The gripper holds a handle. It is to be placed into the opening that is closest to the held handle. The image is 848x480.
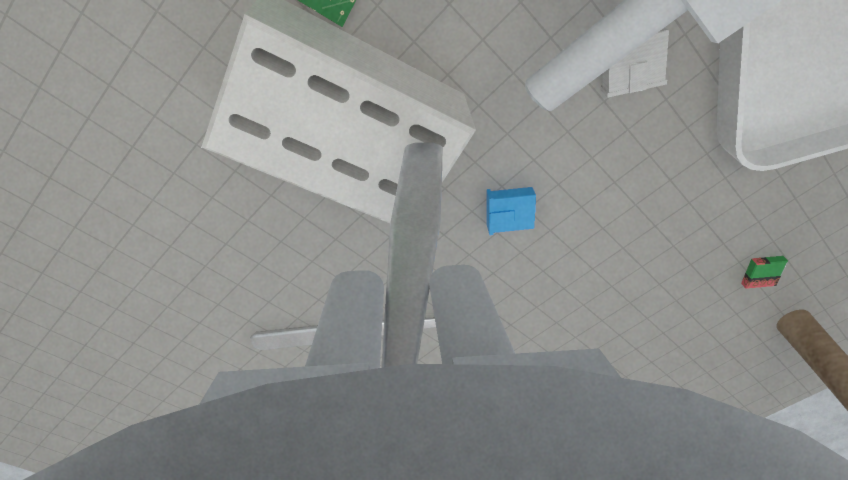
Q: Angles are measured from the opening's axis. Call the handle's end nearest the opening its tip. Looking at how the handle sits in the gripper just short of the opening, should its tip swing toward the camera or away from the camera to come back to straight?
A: Its tip should swing 5° toward the camera.
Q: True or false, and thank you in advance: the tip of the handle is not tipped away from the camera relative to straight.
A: False
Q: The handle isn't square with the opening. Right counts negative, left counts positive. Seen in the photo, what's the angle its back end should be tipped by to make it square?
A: -6°
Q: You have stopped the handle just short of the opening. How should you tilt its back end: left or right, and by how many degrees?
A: Right, 6°
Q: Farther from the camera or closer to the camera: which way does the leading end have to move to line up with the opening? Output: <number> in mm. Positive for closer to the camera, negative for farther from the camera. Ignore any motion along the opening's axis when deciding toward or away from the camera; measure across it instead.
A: 2.4
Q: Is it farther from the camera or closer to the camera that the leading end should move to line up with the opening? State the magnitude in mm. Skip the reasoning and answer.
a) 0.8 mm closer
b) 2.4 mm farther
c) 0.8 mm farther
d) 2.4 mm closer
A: d
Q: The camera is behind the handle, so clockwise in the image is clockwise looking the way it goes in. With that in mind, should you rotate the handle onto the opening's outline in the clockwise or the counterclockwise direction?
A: Rotate it in the clockwise direction.
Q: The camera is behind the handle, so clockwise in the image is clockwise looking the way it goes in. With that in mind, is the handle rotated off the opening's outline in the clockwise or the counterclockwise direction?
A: It's rotated off in the counterclockwise direction.
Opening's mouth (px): [427, 136]
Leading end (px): [424, 145]
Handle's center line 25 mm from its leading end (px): [420, 174]
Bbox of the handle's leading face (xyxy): [412, 142, 435, 148]
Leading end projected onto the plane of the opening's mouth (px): [423, 142]
